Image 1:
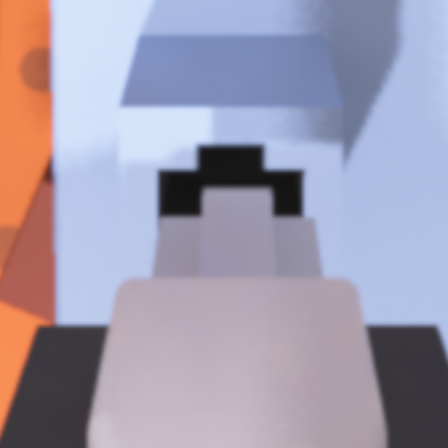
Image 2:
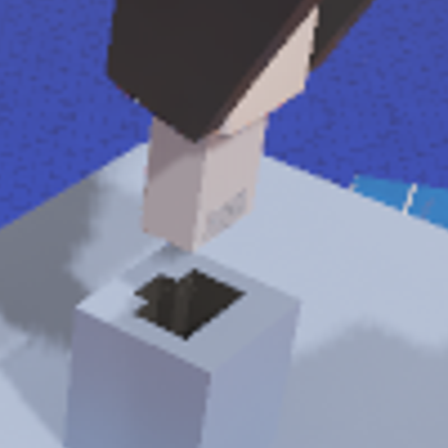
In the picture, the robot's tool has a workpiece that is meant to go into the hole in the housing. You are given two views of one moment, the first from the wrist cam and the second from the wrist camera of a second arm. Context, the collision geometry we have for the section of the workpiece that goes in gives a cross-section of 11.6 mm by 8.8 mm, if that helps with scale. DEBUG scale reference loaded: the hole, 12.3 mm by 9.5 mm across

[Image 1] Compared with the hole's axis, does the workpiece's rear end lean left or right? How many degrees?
0°

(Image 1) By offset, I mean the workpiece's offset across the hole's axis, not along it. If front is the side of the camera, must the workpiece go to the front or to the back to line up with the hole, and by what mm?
To the back, 0.9 mm.

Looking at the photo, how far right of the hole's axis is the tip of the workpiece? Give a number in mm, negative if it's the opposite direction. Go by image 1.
0.6
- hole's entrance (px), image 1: (230, 211)
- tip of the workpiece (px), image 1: (237, 258)
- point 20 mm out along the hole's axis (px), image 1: (228, 343)
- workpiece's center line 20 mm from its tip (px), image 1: (237, 420)
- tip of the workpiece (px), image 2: (196, 222)
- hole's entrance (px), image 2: (189, 303)
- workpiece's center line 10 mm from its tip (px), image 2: (208, 138)
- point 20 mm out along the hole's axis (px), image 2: (212, 141)
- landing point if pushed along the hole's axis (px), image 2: (186, 298)
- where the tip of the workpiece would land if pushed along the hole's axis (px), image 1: (237, 201)

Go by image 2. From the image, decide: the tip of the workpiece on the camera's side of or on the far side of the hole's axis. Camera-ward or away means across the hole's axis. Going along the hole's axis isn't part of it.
far side
